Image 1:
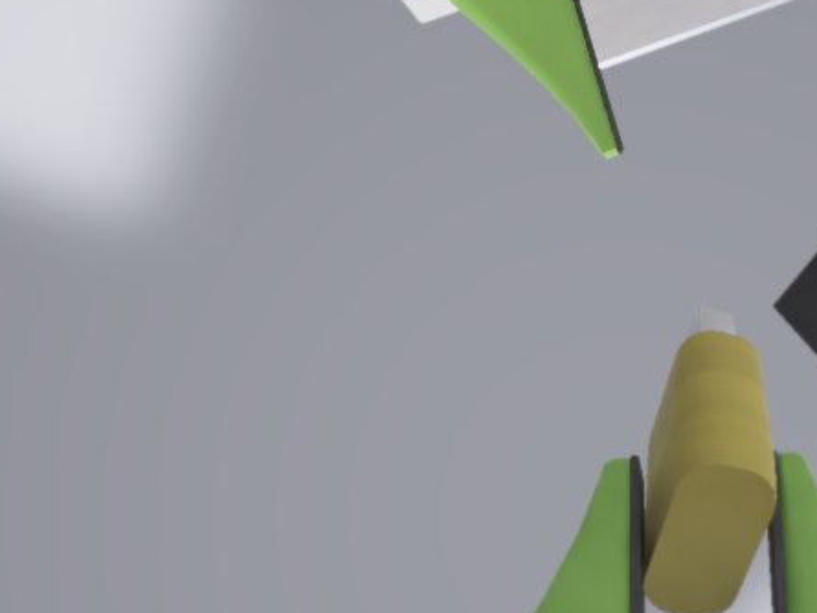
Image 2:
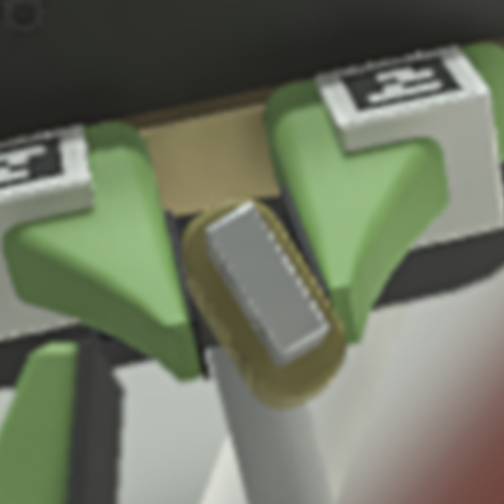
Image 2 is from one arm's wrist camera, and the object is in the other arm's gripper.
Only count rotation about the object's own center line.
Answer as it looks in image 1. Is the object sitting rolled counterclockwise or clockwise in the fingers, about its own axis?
Clockwise

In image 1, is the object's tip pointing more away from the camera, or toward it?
Away
